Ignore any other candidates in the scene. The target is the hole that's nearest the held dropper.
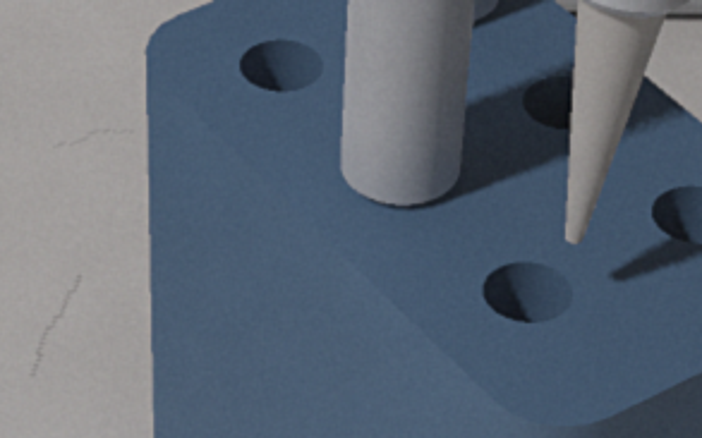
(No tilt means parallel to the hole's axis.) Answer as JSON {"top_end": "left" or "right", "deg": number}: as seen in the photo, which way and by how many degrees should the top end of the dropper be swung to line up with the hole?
{"top_end": "left", "deg": 4}
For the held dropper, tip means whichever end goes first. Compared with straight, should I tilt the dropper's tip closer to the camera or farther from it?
Farther from the camera.
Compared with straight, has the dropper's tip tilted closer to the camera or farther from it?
Closer to the camera.
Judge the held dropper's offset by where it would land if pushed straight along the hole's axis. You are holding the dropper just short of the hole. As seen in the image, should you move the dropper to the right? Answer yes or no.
No
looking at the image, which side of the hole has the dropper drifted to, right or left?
right
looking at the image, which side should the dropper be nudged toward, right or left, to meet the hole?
left
